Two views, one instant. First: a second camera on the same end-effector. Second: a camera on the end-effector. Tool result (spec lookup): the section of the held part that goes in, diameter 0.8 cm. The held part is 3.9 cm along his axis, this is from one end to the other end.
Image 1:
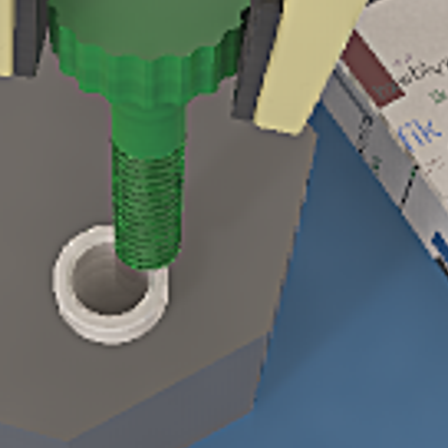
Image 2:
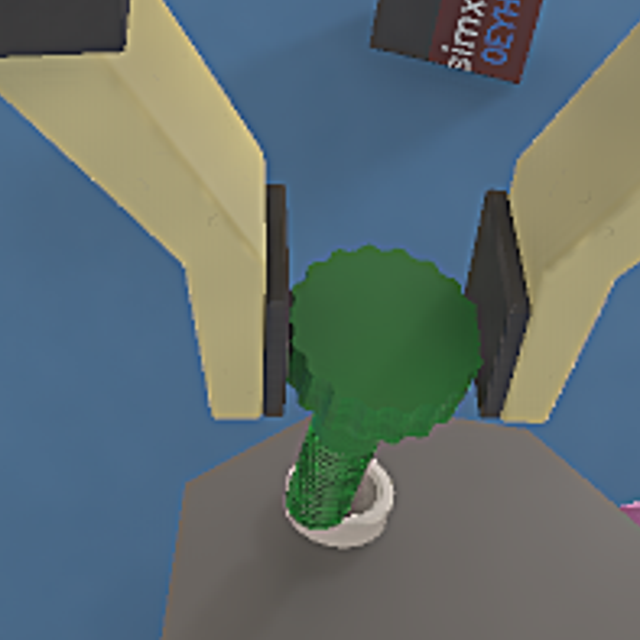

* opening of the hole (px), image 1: (110, 276)
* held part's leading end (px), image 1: (146, 245)
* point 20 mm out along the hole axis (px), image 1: (100, 202)
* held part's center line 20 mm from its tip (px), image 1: (148, 127)
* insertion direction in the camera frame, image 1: [0.15, 0.38, 0.91]
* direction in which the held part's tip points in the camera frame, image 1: [0.10, 0.59, 0.80]
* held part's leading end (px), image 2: (316, 502)
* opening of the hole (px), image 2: (341, 485)
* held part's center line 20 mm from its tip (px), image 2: (348, 422)
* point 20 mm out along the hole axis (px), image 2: (371, 369)
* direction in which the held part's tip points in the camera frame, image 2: [-0.10, 0.37, 0.92]
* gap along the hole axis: 1.1 mm
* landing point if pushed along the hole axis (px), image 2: (314, 508)
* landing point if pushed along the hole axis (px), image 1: (147, 249)
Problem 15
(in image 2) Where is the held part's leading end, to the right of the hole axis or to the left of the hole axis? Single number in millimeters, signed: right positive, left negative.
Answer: -2.5
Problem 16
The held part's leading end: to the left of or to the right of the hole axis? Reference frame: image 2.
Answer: left
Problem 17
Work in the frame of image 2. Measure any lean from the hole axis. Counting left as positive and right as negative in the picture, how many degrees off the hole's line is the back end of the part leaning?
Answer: -4°
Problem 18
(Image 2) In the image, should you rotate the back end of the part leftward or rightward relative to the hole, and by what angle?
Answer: Leftward, 4°
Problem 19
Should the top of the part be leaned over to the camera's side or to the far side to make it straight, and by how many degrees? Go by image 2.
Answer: To the far side, 14 degrees.
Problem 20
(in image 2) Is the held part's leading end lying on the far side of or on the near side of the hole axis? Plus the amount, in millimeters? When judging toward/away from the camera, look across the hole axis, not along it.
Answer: 4.9 mm to the near side
